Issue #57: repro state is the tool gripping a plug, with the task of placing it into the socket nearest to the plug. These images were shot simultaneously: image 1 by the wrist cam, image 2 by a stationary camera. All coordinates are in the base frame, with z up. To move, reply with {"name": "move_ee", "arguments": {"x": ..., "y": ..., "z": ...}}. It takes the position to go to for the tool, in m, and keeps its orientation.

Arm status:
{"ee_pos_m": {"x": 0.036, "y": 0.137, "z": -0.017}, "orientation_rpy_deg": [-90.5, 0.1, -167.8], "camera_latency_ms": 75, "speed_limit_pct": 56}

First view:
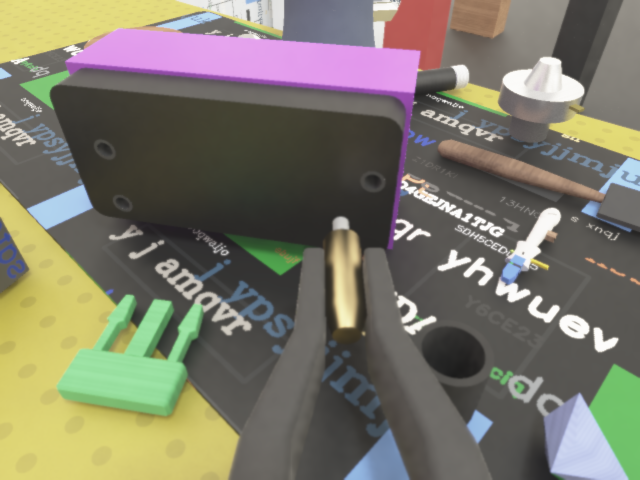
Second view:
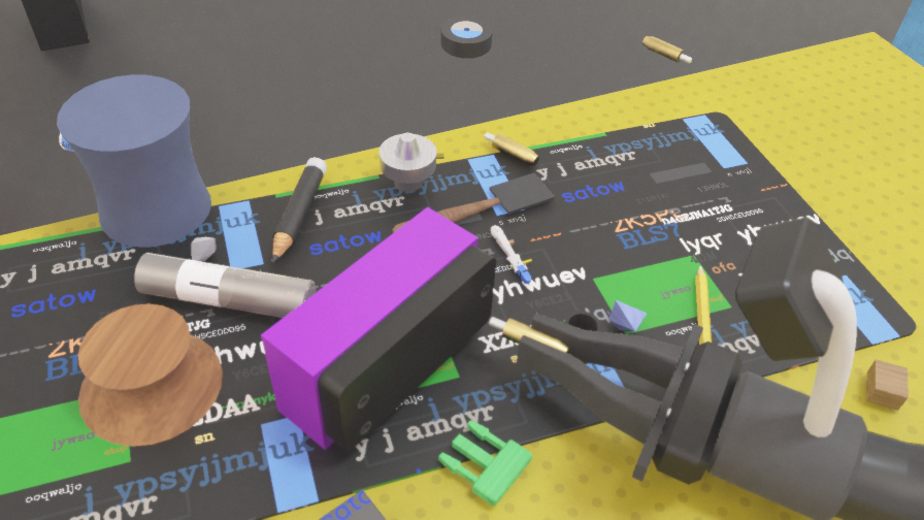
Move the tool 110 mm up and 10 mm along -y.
{"name": "move_ee", "arguments": {"x": 0.036, "y": 0.127, "z": 0.093}}
